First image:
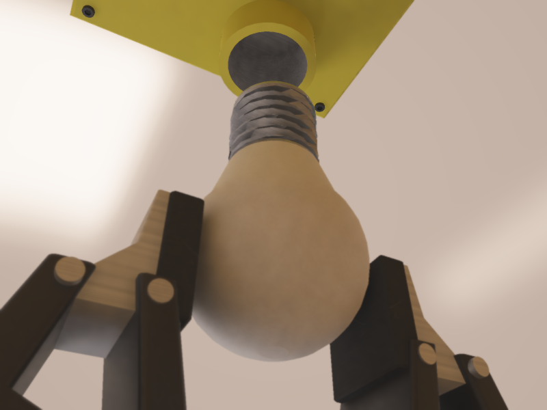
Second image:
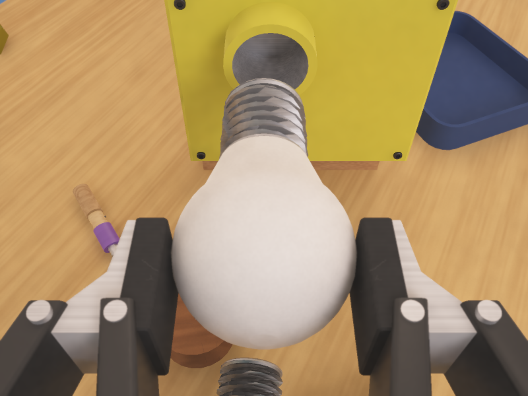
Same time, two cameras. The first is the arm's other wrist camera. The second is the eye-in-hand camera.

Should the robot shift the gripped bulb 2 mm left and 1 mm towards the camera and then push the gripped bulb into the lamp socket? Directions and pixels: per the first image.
Yes. It's already straight, so go ahead.
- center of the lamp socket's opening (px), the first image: (267, 67)
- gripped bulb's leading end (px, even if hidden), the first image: (273, 113)
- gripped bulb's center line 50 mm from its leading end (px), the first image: (273, 247)
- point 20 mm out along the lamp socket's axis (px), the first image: (267, 106)
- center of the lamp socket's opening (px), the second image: (270, 67)
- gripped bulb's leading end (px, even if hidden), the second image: (263, 109)
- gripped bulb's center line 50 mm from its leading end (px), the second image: (263, 239)
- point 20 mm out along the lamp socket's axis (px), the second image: (270, 104)
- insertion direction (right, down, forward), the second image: [0.00, -0.77, 0.64]
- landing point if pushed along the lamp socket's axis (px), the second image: (263, 67)
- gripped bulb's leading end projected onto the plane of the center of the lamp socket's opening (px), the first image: (273, 69)
